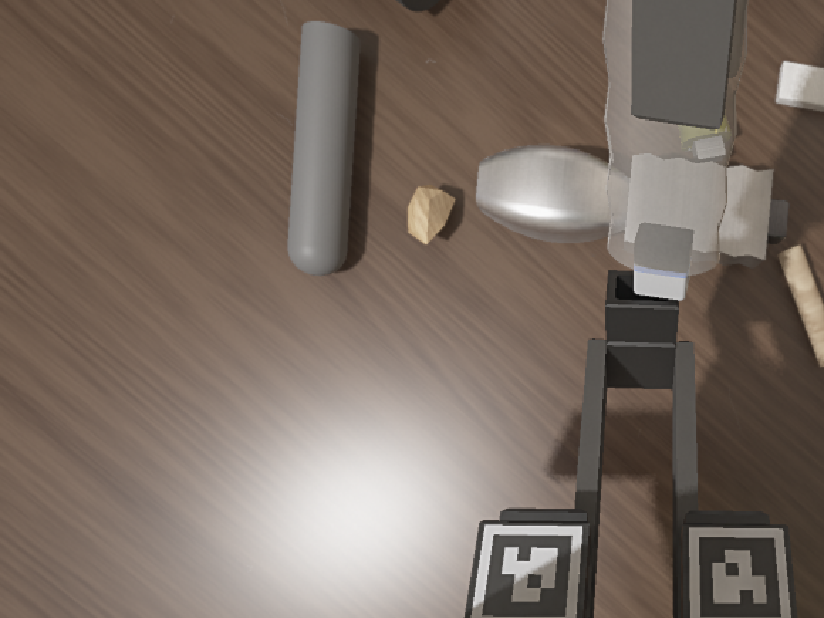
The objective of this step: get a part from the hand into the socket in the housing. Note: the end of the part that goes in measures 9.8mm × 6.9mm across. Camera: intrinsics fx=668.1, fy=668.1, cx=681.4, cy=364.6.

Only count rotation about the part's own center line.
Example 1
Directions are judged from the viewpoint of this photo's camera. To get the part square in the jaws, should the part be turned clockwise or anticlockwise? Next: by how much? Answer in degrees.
2.0° clockwise

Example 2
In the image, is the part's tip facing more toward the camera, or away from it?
Away
